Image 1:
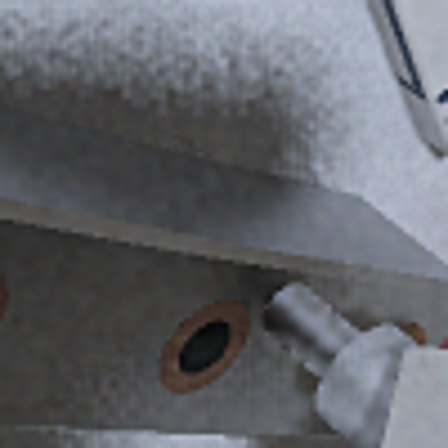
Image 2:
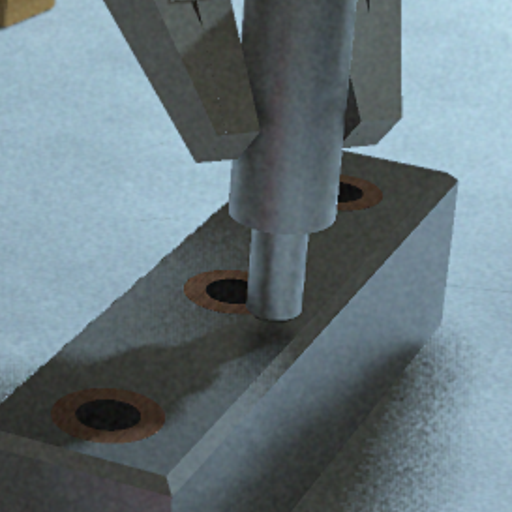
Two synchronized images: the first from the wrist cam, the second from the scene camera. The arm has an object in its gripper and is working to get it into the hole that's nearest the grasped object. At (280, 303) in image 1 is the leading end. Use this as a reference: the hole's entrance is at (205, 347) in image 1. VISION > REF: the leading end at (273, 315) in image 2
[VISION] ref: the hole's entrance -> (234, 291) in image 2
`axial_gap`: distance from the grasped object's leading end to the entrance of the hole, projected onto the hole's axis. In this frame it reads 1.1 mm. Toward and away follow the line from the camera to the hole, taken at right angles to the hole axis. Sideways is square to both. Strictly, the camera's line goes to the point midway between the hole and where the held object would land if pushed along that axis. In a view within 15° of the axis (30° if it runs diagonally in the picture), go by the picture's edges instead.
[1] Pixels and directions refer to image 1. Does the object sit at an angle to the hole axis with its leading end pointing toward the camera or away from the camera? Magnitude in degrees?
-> 0°

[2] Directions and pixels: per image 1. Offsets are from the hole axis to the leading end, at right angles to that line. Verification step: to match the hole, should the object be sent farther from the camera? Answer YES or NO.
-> NO

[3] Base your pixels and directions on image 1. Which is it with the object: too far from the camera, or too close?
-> Too far from the camera, 2.5 mm.
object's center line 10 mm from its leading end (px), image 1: (353, 367)
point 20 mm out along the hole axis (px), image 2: (249, 107)
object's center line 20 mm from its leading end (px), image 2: (289, 125)
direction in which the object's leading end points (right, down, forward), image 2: [-0.05, 0.90, 0.42]
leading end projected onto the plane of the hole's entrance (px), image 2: (272, 324)
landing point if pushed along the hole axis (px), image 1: (272, 296)

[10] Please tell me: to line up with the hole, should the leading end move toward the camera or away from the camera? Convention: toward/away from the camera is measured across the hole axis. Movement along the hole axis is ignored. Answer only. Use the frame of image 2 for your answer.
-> away

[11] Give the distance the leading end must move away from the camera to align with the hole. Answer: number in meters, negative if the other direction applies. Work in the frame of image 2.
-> +0.0069
